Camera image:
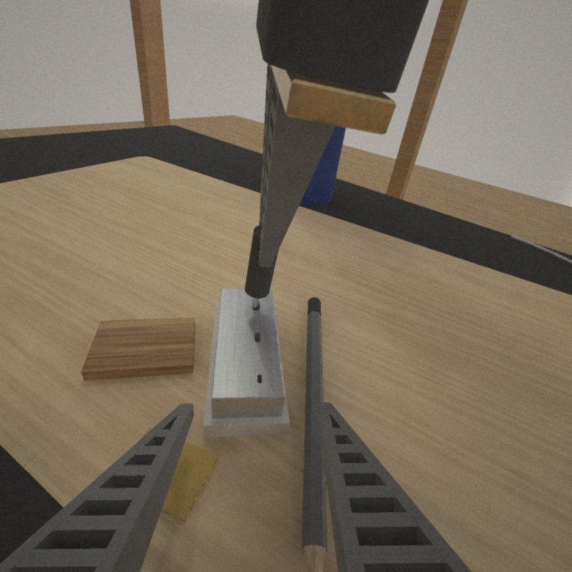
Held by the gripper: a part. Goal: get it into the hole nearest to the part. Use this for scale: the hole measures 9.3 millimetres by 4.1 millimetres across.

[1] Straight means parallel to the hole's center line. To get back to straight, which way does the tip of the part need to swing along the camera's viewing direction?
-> Toward the camera

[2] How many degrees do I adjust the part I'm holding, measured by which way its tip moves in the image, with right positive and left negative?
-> 4.6°

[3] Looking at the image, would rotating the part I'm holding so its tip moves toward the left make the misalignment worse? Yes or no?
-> Yes

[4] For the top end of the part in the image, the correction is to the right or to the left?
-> left
